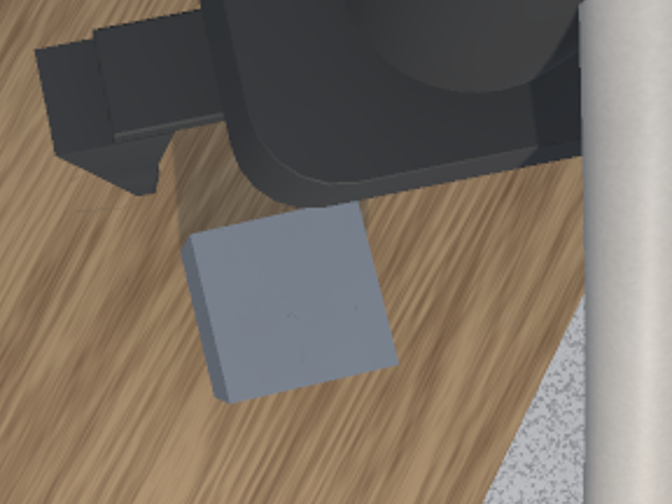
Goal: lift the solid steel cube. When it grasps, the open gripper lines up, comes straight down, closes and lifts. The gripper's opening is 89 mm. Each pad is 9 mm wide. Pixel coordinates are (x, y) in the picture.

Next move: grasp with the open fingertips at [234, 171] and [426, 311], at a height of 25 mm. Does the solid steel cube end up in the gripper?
No.
